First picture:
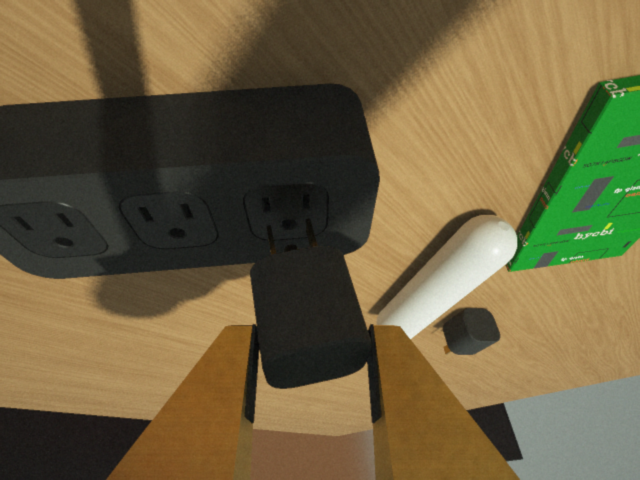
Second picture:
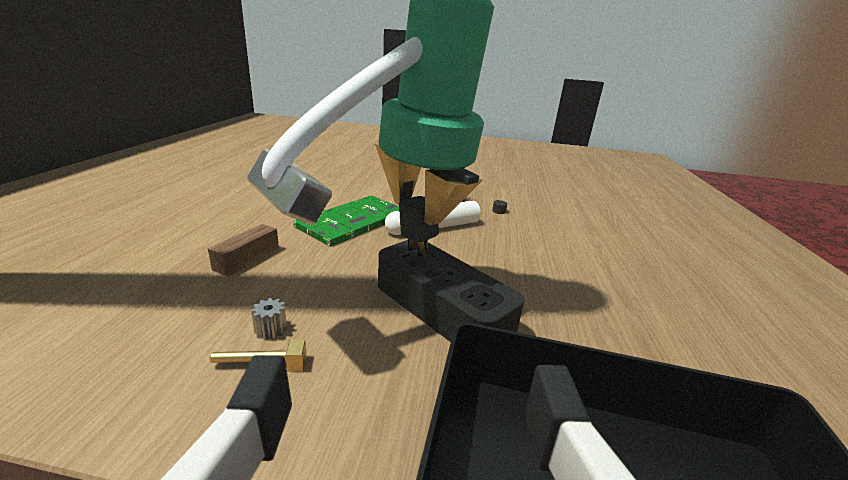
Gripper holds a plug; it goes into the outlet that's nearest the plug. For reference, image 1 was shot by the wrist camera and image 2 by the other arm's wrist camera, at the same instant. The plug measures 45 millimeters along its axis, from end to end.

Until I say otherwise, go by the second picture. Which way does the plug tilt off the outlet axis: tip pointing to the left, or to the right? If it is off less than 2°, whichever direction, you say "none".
right
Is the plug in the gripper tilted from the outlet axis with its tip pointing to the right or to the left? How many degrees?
right, 7°
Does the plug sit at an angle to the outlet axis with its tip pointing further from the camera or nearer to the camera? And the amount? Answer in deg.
nearer, 3°
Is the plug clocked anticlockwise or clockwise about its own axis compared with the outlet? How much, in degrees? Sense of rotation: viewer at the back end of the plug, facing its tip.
clockwise, 1°
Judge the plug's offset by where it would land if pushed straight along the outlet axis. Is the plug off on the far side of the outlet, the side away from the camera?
Yes
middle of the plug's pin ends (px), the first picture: (289, 237)
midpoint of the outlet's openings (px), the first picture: (287, 214)
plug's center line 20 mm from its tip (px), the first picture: (300, 287)
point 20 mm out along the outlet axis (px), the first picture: (291, 266)
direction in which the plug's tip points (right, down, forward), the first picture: [-0.21, -0.77, 0.60]
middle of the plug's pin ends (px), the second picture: (420, 250)
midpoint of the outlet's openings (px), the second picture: (414, 256)
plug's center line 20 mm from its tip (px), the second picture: (419, 229)
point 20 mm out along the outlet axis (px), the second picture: (416, 236)
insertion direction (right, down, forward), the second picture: [-0.06, 0.89, 0.44]
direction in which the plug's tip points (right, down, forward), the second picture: [0.06, 0.92, 0.40]
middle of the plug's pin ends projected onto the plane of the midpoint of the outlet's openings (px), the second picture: (420, 254)
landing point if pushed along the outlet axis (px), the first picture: (288, 226)
